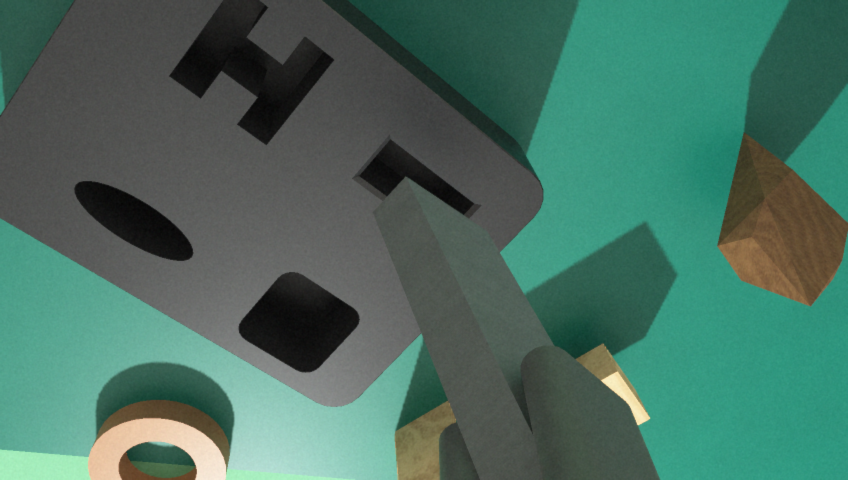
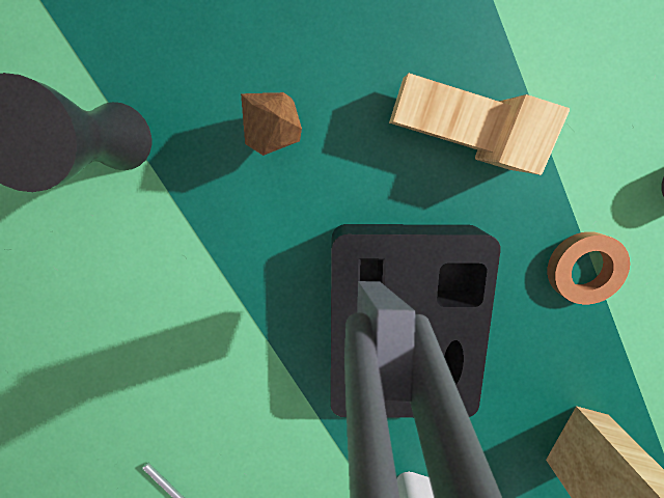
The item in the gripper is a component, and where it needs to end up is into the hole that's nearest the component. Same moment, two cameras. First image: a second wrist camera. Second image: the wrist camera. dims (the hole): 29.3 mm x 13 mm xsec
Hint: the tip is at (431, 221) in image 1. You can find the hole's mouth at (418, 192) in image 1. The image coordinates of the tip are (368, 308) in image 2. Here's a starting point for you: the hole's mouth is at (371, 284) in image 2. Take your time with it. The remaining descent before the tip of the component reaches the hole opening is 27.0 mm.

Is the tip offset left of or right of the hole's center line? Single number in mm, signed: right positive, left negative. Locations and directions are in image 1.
1.8

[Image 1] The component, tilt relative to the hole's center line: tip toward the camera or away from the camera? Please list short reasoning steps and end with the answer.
Tip at (431, 221)
50 mm back along its center line: (510, 379)
If it were straight, that would be at (459, 348)
The difference has a component of 45.8 px away from the camera
At about 4.55 px/mm, that's 45.8 / 4.55 = 10.1 mm
Its tail end leans asin(10.1 / 50) = 12° that way, so its tip points toward the camera
Answer: Toward

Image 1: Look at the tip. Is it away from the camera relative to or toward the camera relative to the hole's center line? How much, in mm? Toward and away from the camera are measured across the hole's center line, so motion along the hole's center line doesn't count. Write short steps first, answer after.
Image 1: tip at (431, 221), hole at (418, 192)
Image 2: tip at (368, 308), hole at (371, 284)
Let g be the gap along the axis, d the offset away from image 1's camera, and s the offset to the right in image 1
s ≈ 1.8 mm
In image 1 it looks 7.2 mm out along the axis: 0.41 g + 0.91 d - 0.01 s = 7.2
In image 2 it looks 11.1 mm out along the axis: 0.38 g - 0.53 d - 0.76 s = 11.1
Solving: g = 26.9 mm, d = -4.2 mm
Answer: 4.2 mm toward

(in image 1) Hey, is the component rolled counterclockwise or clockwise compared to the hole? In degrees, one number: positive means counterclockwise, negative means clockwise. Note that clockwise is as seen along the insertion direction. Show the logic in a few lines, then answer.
Across its tip, its midline runs from (415, 238) to (448, 204)
Matched to the hole, that would run from (416, 238) to (447, 204)
So it's rolled about 1° clockwise
Answer: -1
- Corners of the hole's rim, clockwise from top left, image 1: (390, 140), (475, 205), (443, 239), (358, 177)
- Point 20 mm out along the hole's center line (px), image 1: (424, 225)
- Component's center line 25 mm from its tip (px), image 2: (373, 318)
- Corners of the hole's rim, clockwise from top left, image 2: (360, 260), (383, 260), (381, 308), (359, 308)
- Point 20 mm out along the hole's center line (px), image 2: (374, 298)
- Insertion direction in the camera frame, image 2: [0.00, -0.28, 0.96]
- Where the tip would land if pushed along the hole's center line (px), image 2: (363, 288)
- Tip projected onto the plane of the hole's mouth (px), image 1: (421, 176)
